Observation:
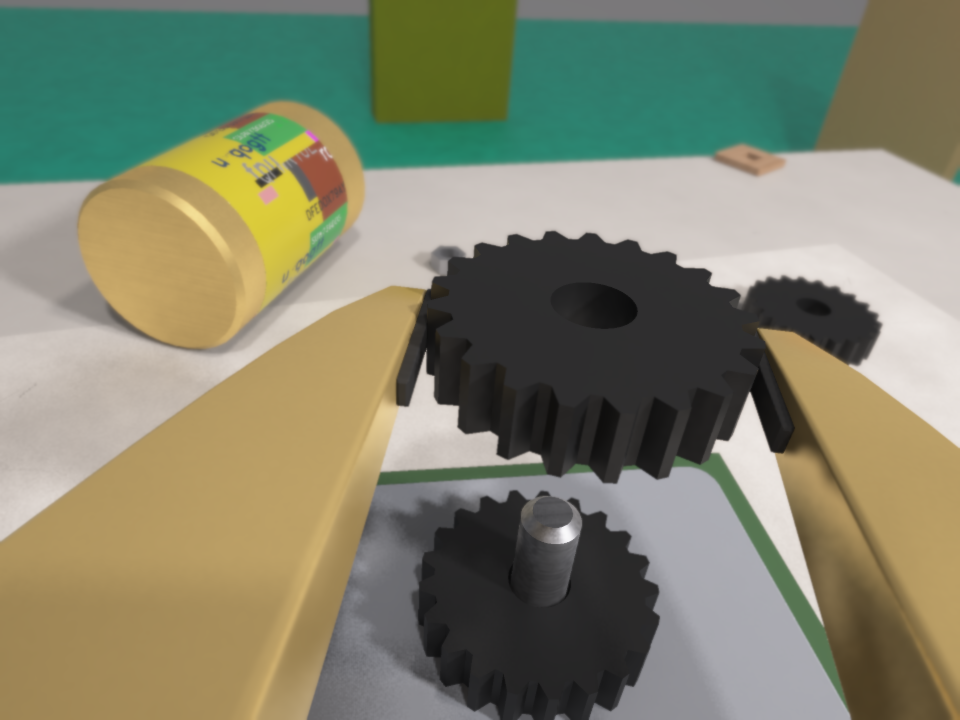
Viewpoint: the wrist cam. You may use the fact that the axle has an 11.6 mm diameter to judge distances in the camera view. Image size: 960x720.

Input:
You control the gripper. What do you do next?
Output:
Move the held gear 0.07 cm towards the camera. Then push it straight on.

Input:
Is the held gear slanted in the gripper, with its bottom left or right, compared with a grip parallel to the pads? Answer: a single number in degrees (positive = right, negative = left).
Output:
0

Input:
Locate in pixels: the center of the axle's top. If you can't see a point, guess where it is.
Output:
[552, 511]

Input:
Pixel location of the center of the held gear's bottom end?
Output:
[581, 368]

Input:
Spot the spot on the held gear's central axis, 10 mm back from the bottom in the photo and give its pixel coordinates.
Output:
[591, 315]

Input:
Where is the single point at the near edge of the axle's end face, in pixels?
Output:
[549, 527]

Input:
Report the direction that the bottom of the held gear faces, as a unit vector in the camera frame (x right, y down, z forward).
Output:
[-0.07, 0.81, 0.59]

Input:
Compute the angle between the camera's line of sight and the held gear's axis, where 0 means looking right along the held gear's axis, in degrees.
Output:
54 degrees

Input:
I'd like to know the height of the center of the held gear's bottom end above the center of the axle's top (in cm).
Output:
3.31 cm

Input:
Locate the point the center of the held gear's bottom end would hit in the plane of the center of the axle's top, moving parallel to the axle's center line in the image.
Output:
[553, 509]

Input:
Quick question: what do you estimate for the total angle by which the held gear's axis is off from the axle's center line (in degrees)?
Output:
0 degrees
